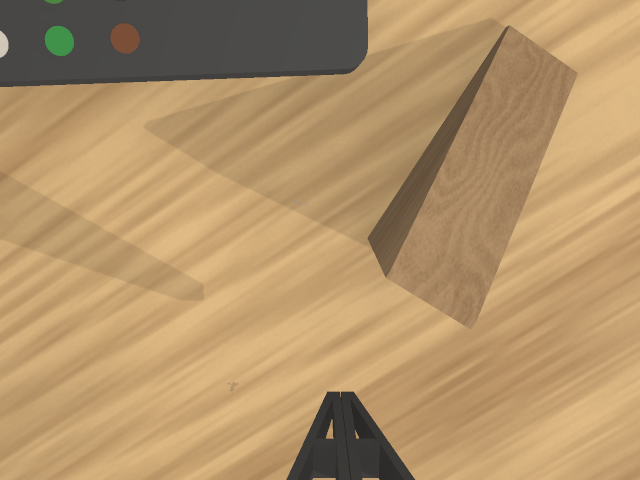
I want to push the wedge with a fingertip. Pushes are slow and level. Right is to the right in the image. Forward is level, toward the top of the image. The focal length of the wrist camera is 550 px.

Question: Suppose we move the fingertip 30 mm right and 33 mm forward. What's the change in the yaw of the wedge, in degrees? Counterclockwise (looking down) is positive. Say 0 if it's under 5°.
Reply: 12

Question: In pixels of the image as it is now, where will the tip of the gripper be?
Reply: [462, 276]
